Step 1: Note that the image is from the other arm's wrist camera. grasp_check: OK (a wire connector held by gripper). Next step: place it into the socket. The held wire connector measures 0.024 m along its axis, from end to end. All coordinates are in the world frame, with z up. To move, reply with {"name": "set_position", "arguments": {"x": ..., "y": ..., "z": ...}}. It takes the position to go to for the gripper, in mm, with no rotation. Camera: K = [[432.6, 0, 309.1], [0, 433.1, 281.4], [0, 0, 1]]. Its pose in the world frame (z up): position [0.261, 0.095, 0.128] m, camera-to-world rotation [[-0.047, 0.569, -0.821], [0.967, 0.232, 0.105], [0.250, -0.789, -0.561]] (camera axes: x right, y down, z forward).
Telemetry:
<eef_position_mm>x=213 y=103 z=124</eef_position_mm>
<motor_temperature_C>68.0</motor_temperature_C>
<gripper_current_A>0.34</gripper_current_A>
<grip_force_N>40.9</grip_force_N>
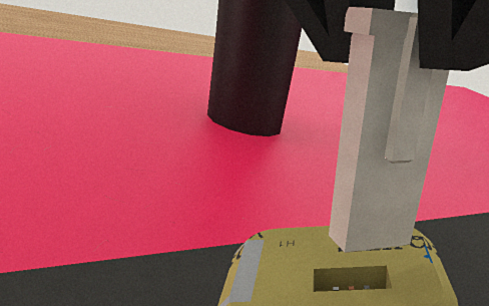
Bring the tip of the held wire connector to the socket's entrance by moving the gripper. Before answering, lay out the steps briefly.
Now at x=213 y=103 z=124
Move by x=1 y=-1 z=-5
x: 213 + 1 = 214
y: 103 - 1 = 102
z: 124 - 5 = 119
So: {"name": "set_position", "arguments": {"x": 214, "y": 102, "z": 119}}
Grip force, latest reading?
40.9 N
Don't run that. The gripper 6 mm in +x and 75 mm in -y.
{"name": "set_position", "arguments": {"x": 219, "y": 28, "z": 124}}
